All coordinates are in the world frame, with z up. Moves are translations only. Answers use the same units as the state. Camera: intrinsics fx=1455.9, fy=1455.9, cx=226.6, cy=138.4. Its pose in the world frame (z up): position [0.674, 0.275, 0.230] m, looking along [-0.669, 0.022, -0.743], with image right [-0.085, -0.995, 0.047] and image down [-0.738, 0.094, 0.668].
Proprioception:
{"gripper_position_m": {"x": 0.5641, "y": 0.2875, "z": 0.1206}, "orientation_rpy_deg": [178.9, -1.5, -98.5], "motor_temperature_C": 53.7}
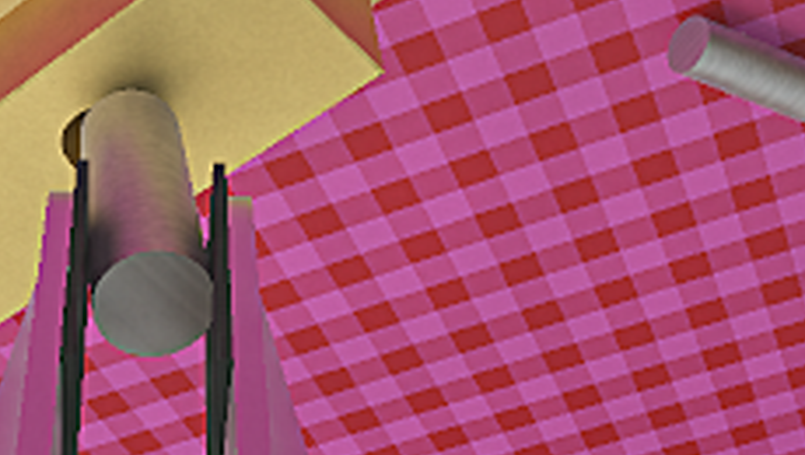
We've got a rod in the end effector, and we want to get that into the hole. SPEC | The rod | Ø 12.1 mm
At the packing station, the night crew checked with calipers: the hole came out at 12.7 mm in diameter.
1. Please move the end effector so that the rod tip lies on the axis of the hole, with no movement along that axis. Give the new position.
{"x": 0.5603, "y": 0.2902, "z": 0.1206}

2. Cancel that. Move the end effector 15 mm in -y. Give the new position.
{"x": 0.5641, "y": 0.2725, "z": 0.1206}
